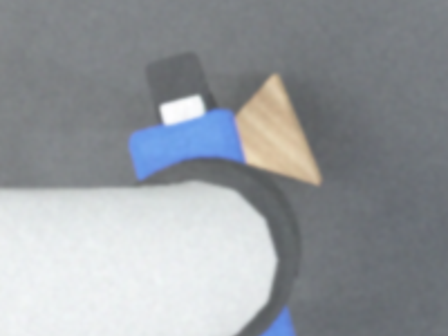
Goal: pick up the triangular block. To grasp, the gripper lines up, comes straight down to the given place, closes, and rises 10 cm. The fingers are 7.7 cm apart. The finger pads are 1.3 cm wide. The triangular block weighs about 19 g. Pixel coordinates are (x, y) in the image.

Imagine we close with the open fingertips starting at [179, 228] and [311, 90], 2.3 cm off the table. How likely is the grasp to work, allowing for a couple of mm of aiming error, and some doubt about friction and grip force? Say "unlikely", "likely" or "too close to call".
likely
